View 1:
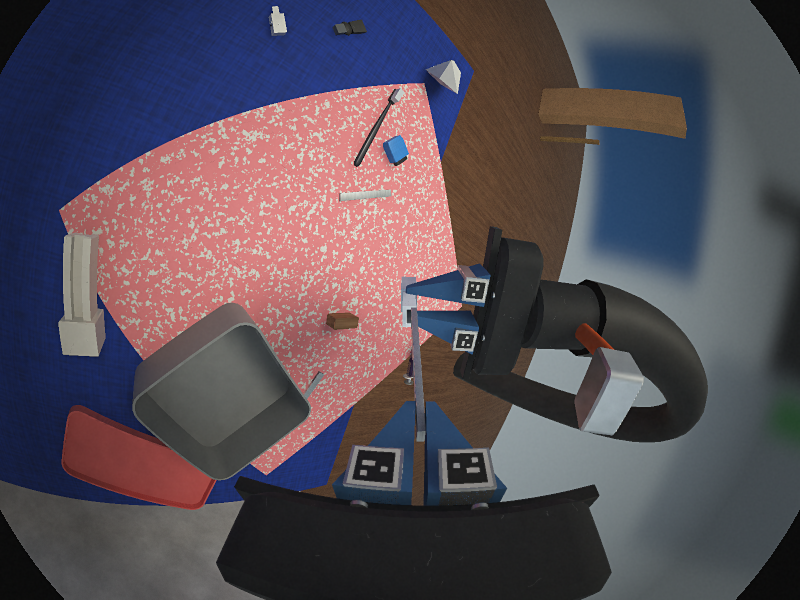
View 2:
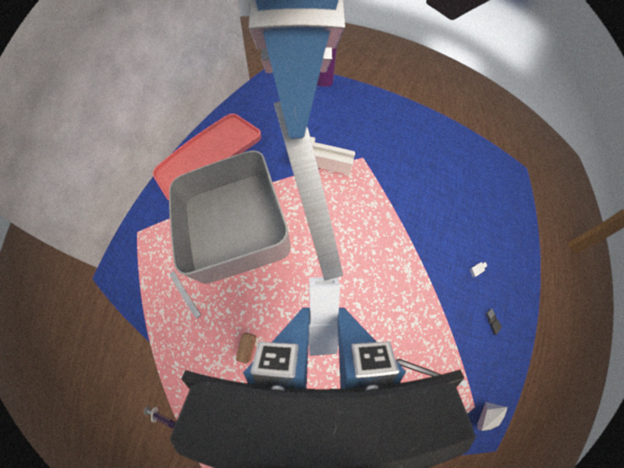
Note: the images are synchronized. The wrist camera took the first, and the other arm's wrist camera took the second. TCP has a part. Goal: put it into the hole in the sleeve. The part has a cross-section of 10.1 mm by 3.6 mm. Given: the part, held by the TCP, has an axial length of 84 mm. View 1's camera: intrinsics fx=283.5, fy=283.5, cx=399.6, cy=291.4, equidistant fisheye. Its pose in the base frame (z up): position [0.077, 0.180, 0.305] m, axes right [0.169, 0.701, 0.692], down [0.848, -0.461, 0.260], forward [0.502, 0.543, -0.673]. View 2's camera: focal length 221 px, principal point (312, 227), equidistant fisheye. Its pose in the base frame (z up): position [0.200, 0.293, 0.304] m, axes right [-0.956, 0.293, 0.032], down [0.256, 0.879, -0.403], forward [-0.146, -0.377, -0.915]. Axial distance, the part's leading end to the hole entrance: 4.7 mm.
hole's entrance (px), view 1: (409, 316)
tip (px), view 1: (413, 313)
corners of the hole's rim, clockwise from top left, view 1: (406, 309), (412, 309), (412, 323), (406, 323)
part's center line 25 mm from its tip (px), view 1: (415, 341)
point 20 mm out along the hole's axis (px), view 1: (409, 331)
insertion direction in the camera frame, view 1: [0.02, -0.35, 0.94]
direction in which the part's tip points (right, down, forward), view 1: [0.00, -0.57, 0.82]
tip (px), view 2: (333, 276)
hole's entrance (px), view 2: (324, 281)
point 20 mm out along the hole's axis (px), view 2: (324, 247)
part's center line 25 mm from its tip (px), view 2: (322, 232)
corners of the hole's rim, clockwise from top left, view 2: (314, 280), (333, 278), (334, 283), (314, 284)
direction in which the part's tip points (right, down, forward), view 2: [0.25, 0.89, 0.39]
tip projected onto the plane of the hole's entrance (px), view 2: (333, 284)
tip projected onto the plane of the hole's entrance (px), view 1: (413, 310)

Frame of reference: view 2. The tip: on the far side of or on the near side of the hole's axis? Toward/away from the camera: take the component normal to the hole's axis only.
near side

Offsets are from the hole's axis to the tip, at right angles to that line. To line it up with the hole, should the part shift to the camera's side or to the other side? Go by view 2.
the other side

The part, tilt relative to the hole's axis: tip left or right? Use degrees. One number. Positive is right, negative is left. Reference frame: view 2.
+13

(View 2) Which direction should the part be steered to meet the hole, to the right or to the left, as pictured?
It should be steered to the left.

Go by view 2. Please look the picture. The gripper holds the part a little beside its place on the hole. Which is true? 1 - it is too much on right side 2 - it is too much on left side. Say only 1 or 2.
1

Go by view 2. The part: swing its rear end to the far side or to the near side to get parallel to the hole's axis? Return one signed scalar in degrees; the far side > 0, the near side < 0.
+3

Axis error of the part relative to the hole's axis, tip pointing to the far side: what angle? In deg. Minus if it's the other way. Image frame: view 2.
+3

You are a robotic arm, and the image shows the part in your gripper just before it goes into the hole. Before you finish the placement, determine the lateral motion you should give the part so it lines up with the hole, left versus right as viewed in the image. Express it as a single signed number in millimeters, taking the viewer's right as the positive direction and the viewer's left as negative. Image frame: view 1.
-2.9 mm

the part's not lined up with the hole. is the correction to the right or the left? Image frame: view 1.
to the left

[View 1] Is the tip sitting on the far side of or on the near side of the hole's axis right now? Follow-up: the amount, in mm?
4.1 mm to the near side
